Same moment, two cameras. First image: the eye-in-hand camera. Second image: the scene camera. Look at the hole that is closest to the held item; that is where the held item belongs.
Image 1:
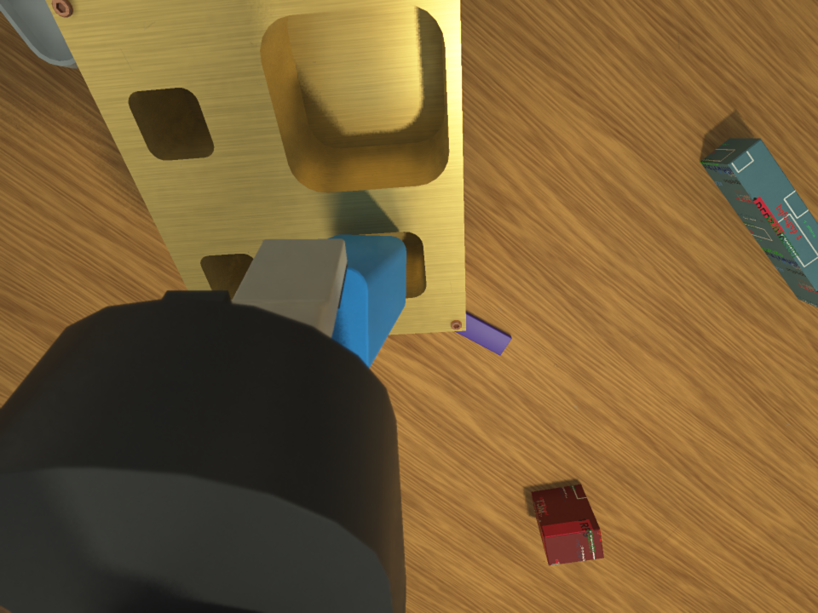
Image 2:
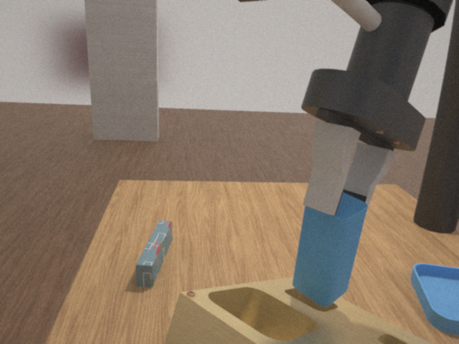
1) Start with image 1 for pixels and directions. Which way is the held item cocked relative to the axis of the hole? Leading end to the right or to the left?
right

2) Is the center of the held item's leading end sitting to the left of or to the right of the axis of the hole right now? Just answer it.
left

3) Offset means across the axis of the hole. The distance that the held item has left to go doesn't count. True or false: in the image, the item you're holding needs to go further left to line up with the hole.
False

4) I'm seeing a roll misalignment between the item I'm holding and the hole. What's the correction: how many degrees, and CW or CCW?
4° CCW

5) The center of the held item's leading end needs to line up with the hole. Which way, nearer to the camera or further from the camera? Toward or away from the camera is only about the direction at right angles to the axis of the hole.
further

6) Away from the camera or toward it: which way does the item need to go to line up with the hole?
away

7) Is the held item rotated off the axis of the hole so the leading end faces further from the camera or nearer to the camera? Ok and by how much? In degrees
25 degrees further
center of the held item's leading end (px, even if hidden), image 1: [366, 275]
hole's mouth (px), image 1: [384, 268]
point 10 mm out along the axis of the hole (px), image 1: [383, 280]
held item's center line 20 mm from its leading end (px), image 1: [356, 283]
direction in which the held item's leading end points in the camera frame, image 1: [0.13, -0.25, 0.96]
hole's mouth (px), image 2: [311, 298]
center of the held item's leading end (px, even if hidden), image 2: [319, 286]
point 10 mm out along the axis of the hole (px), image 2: [314, 288]
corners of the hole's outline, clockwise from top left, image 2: [280, 290], [302, 286], [341, 306], [321, 313]
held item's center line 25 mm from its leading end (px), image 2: [324, 263]
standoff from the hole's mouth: 15.5 mm
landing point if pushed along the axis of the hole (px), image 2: [314, 303]
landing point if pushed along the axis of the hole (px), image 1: [369, 256]

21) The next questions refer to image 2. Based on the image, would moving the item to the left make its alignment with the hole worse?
No
